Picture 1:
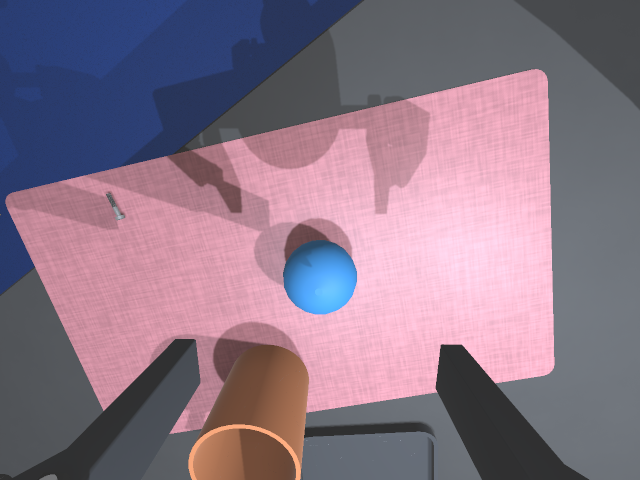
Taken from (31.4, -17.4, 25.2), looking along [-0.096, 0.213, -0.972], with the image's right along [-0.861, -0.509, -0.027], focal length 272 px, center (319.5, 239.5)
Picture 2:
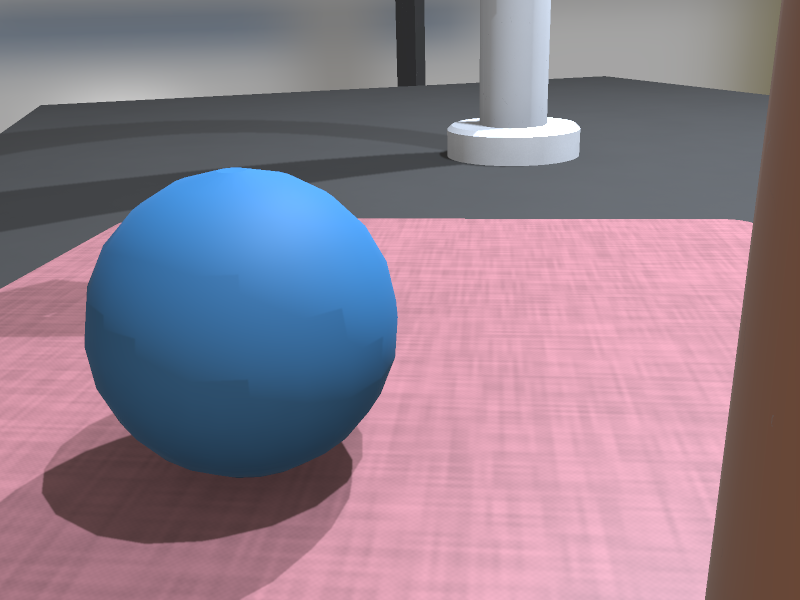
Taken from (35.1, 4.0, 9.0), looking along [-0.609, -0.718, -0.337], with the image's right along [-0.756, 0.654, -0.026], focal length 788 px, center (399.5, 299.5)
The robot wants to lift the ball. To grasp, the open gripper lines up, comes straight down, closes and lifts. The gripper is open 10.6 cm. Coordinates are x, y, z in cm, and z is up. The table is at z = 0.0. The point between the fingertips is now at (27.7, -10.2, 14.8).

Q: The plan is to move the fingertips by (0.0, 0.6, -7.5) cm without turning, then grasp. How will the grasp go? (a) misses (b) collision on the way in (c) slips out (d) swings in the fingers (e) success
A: a

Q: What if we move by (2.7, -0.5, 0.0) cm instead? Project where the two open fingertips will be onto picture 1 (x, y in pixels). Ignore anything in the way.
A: (146, 323) and (392, 328)

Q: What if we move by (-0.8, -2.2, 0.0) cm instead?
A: (235, 332) and (484, 337)

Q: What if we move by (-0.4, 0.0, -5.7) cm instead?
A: (243, 306) and (407, 308)

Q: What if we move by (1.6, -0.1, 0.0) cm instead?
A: (166, 343) and (408, 348)

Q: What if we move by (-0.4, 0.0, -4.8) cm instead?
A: (239, 313) and (412, 316)

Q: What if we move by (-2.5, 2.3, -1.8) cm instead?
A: (237, 392) and (436, 397)

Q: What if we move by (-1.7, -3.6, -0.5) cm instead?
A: (272, 311) and (516, 315)
